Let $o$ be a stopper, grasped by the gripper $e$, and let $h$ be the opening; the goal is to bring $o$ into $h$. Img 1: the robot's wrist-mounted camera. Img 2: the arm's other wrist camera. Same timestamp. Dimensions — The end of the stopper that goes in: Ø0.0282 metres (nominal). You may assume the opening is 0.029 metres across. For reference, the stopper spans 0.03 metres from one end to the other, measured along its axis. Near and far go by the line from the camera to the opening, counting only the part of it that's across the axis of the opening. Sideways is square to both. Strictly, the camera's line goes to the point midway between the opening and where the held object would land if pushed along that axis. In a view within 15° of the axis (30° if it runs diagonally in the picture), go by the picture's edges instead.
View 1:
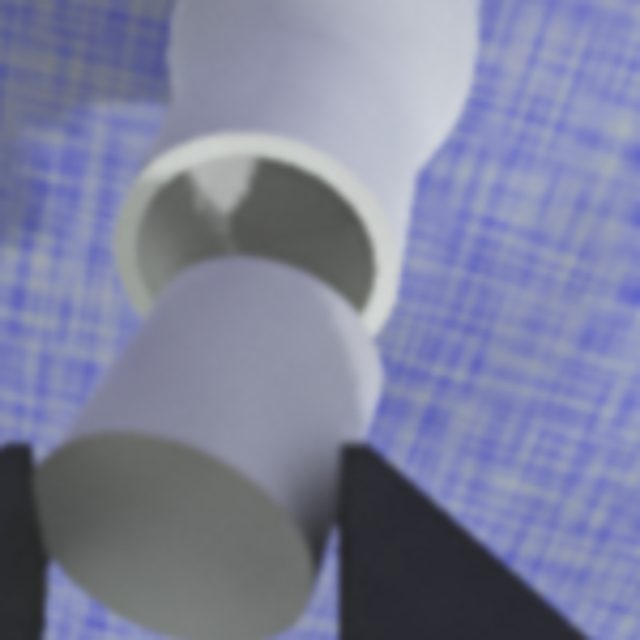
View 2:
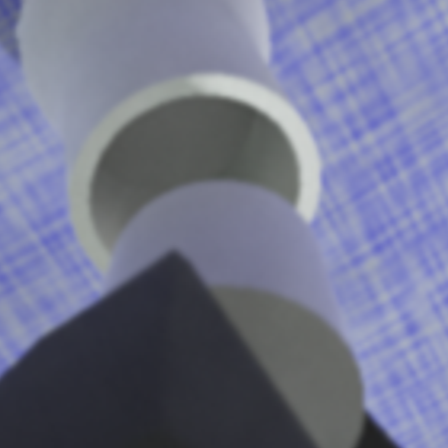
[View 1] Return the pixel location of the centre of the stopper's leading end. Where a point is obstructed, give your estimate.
(265, 355)

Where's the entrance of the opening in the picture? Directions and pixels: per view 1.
(254, 262)

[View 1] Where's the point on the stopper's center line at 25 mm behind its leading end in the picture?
(185, 511)

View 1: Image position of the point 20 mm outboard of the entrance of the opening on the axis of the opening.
(224, 360)

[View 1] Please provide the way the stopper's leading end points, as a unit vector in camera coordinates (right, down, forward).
[0.31, -0.72, 0.62]

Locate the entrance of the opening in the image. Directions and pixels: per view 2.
(196, 194)

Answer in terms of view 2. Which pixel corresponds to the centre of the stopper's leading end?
(216, 279)

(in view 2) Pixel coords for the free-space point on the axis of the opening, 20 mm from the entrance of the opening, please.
(221, 269)

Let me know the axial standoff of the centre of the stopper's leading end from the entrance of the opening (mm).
15.0 mm

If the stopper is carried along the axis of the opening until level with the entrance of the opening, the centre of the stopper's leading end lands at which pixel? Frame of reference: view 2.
(198, 222)

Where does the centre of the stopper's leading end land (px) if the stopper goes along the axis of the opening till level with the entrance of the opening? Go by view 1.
(284, 282)

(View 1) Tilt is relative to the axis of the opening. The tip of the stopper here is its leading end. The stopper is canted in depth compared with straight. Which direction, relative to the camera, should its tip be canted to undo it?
Away from the camera

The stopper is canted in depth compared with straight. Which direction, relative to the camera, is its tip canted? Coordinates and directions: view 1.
Toward the camera

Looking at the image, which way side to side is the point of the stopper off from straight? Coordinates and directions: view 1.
Right

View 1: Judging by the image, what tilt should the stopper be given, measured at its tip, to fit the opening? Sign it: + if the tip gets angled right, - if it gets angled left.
-8°

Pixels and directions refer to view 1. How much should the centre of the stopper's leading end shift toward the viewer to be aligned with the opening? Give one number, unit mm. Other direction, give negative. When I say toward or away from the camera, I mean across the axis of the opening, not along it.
+1.7

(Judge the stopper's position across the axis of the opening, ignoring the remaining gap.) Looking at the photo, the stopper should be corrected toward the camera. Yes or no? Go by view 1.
Yes

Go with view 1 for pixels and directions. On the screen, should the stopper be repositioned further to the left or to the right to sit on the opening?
It should be repositioned further to the left.
